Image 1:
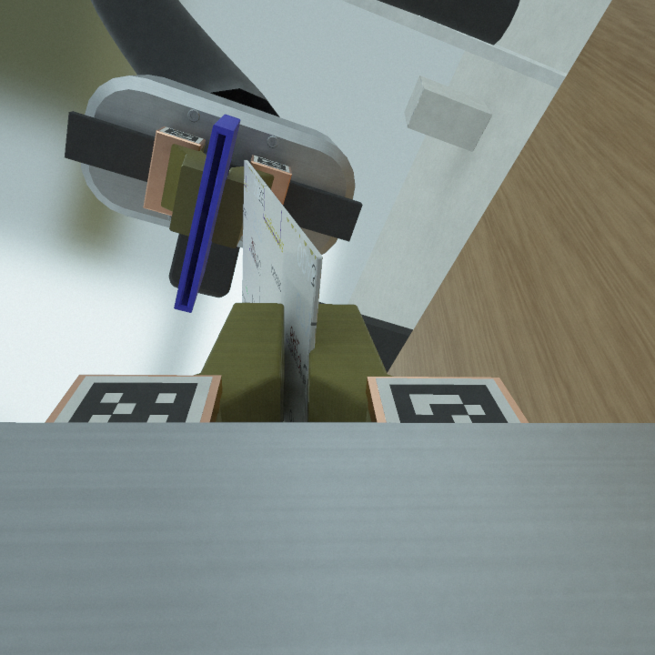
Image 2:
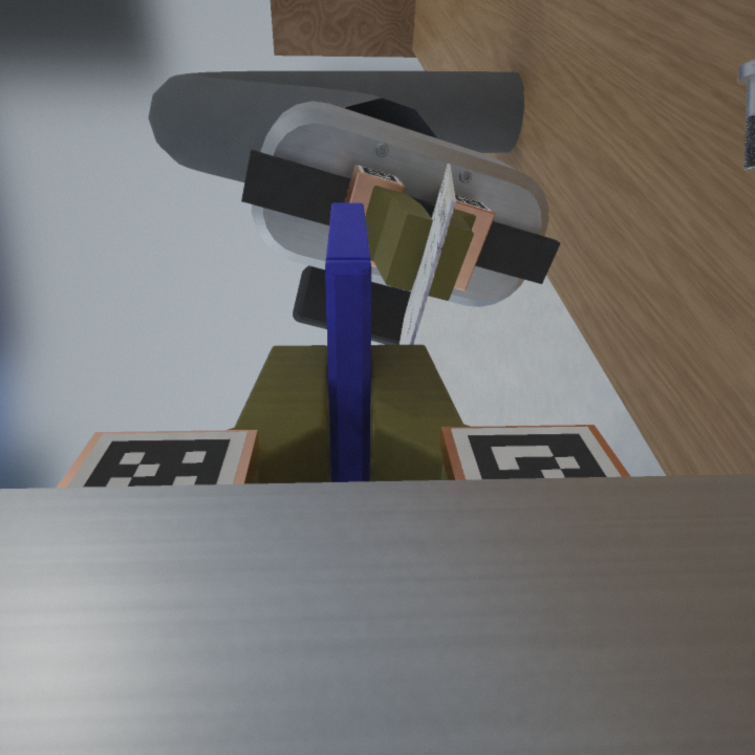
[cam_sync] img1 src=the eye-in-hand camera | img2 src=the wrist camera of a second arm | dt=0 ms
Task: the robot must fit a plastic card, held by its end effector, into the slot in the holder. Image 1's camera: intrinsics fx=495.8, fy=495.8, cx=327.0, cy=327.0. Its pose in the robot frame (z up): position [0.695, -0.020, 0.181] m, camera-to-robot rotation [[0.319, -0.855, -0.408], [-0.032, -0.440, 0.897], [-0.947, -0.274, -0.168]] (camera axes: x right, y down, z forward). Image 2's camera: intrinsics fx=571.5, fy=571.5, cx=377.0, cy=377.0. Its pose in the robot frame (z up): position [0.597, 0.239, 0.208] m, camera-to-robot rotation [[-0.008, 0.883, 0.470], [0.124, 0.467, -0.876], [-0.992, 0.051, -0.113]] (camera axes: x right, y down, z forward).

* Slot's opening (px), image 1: [201, 226]
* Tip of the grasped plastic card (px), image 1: [244, 250]
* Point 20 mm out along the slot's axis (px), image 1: [192, 247]
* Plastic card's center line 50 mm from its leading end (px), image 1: [270, 320]
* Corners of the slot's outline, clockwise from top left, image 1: [218, 134], [225, 137], [187, 305], [180, 304]
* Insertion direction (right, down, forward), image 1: [-0.10, -0.46, 0.88]
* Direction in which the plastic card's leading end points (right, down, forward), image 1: [-0.26, -0.45, 0.86]
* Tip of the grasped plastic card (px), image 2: [415, 330]
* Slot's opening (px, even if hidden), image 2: [349, 347]
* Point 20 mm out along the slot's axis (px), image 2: [348, 312]
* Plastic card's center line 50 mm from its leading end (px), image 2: [422, 270]
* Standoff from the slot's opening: 1.9 mm
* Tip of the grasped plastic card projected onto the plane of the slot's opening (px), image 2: [416, 333]
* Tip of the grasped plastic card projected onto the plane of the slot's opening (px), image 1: [244, 248]
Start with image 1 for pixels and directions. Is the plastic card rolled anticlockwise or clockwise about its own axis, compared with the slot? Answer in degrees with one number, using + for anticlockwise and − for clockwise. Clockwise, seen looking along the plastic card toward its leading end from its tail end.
13
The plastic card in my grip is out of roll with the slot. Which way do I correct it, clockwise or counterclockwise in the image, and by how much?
Clockwise, by 13°.
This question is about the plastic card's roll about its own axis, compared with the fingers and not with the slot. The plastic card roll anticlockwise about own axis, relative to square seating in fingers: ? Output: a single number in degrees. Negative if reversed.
-3
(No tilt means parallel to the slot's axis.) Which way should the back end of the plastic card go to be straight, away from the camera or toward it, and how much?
Away from the camera, 3 degrees.
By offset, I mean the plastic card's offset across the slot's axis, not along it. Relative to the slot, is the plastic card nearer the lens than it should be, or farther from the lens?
Farther
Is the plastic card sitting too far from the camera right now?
Yes
